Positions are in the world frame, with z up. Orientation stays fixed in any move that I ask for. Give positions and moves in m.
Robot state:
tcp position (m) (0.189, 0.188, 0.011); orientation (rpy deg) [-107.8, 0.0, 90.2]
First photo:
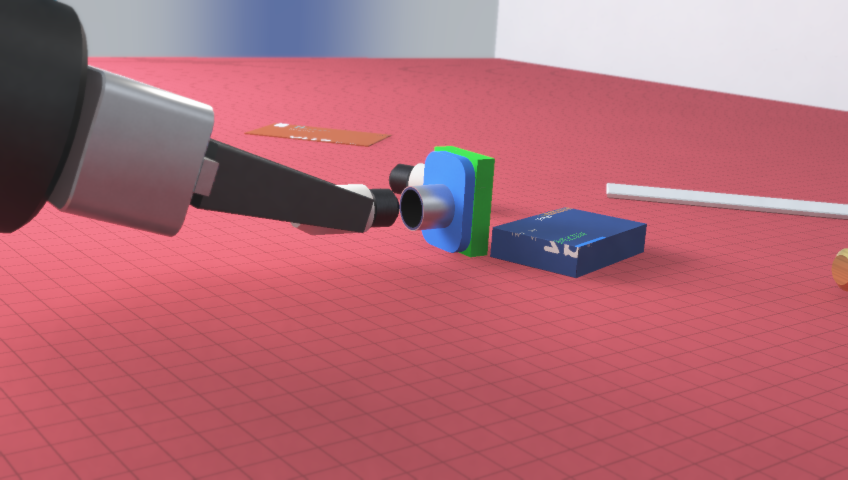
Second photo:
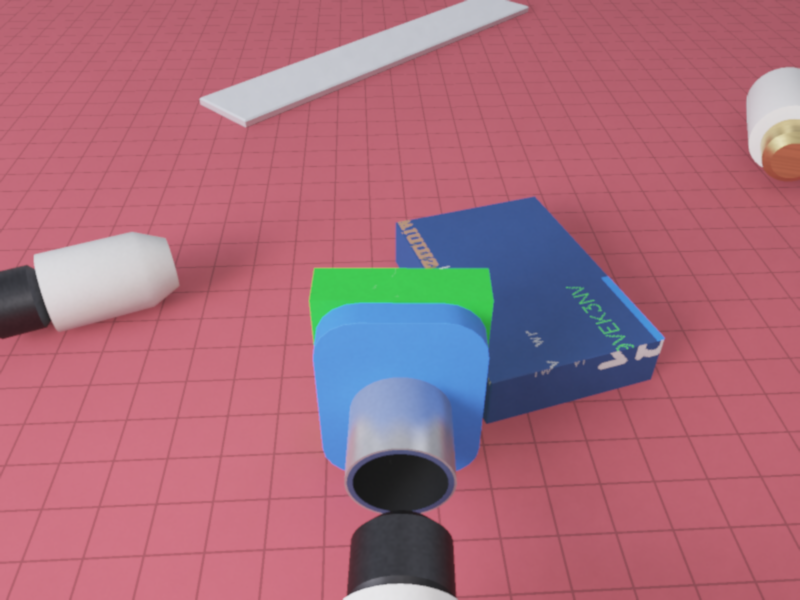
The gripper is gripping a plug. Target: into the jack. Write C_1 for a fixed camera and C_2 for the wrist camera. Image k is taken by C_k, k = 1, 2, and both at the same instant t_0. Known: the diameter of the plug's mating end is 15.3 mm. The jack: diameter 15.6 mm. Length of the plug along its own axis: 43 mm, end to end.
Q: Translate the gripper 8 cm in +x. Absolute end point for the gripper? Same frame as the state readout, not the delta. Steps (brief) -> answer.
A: Now at (0.189, 0.188, 0.011)
Move by (0.080, 0.000, 0.000)
x: 0.189 + 0.080 = 0.269
y: 0.188 + 0.000 = 0.188
z: 0.011 + 0.000 = 0.011
Final answer: (0.269, 0.188, 0.011)
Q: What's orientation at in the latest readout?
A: [-107.8, 0.0, 90.2]
